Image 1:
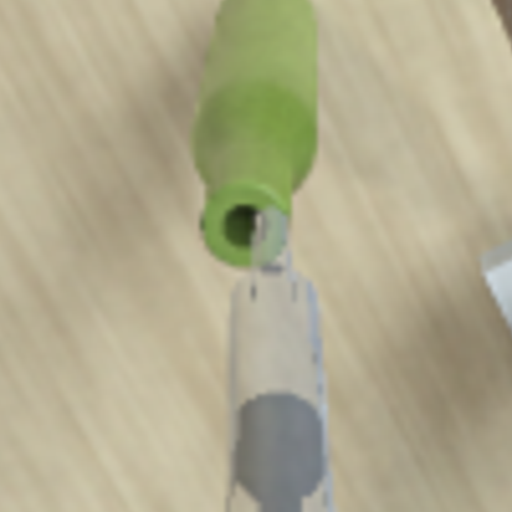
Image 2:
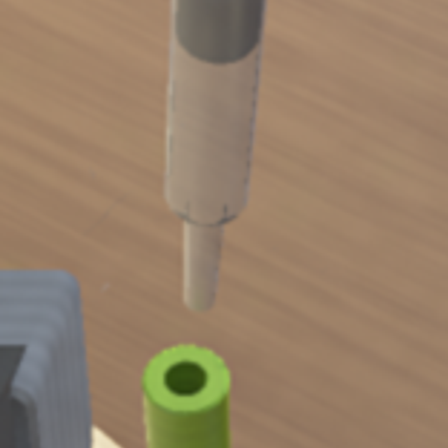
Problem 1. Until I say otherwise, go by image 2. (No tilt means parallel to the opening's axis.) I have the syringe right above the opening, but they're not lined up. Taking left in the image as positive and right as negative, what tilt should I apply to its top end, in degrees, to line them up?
3.3°
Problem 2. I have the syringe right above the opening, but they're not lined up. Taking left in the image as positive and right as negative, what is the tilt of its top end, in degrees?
-3.3°
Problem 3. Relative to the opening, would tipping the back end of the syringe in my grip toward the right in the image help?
No
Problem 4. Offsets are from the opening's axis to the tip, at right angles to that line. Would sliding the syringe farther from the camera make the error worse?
Yes
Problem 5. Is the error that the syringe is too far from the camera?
Yes
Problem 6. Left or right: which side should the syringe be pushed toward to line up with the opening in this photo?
left
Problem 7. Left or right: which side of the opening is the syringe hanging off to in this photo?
right
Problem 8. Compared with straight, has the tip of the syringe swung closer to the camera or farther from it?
farther
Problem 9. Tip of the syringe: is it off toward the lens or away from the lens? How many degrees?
Away from the lens, 5.4°
